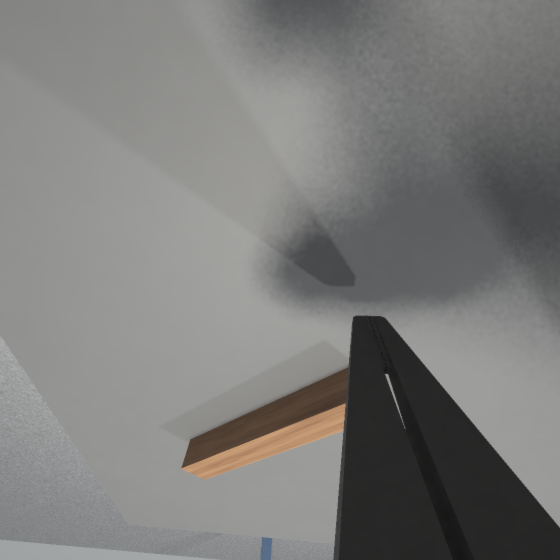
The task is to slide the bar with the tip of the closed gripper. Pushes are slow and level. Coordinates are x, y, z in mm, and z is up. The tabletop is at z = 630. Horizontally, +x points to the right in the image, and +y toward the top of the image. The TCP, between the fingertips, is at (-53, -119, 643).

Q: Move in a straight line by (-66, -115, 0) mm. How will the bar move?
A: It slides along with almost no turn.
